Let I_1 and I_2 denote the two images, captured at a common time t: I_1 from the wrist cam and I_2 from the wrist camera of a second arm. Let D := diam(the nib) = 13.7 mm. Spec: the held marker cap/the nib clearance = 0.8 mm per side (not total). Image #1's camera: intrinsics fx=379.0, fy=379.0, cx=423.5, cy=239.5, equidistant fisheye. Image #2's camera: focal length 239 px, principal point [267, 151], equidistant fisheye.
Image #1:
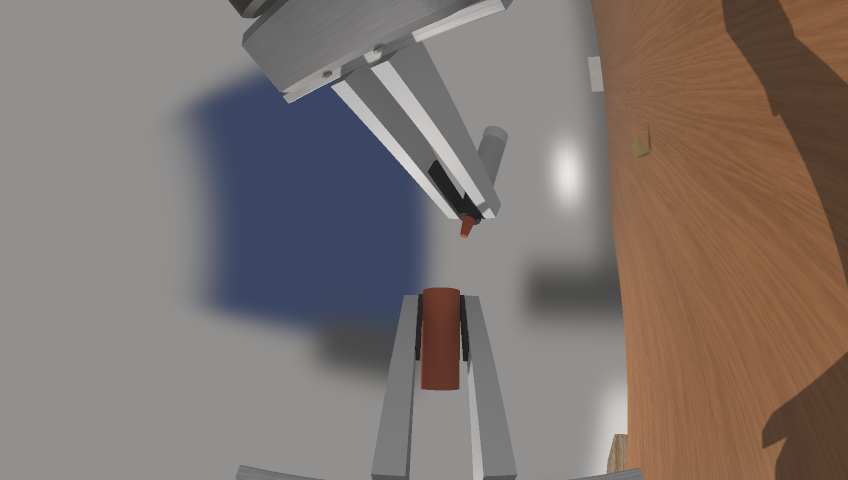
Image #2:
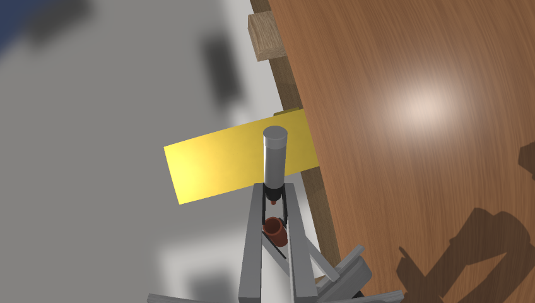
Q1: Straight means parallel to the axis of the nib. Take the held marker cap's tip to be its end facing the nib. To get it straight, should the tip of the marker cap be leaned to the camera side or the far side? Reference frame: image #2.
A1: Lean it 14° to the far side.
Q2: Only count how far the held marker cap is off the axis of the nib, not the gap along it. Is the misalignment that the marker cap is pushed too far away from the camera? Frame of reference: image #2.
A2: No
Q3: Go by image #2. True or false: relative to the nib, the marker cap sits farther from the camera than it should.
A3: False
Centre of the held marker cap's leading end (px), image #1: [441, 290]
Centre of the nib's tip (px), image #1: [463, 236]
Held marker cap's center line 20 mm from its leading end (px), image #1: [440, 330]
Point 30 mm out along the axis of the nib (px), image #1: [446, 288]
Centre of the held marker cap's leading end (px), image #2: [272, 226]
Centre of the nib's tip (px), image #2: [273, 203]
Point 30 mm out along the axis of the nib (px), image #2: [272, 222]
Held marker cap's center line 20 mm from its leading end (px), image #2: [276, 232]
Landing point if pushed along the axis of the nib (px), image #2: [272, 205]
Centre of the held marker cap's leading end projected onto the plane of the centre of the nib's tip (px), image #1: [460, 233]
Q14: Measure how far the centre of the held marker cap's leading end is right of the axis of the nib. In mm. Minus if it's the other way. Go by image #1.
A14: -2
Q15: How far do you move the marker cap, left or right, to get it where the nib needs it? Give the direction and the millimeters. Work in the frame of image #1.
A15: 2 mm right
